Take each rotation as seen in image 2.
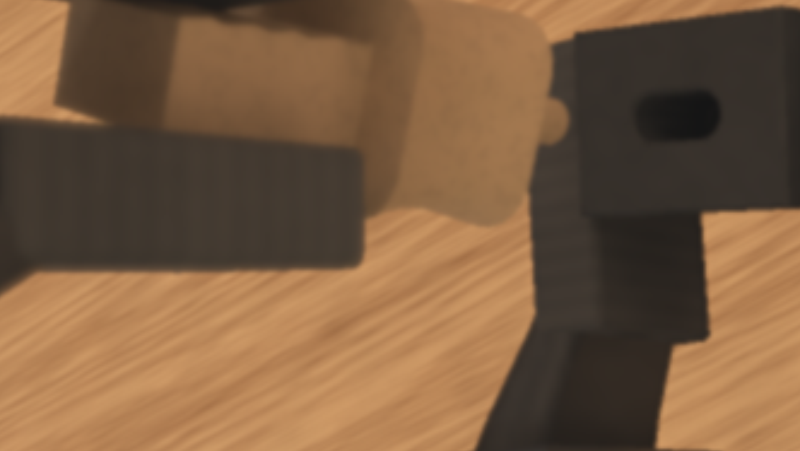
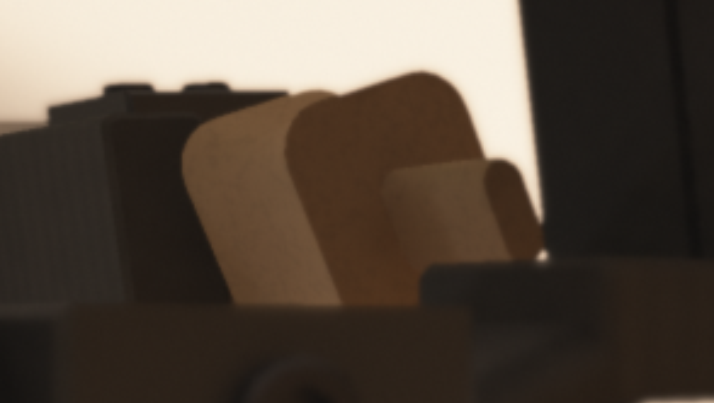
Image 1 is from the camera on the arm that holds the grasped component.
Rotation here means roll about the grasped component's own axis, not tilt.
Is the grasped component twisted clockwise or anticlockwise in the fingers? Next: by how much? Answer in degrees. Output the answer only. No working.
Anticlockwise, 16°

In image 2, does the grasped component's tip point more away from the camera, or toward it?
Toward

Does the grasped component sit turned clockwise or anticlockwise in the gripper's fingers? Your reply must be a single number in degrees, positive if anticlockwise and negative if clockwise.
+16
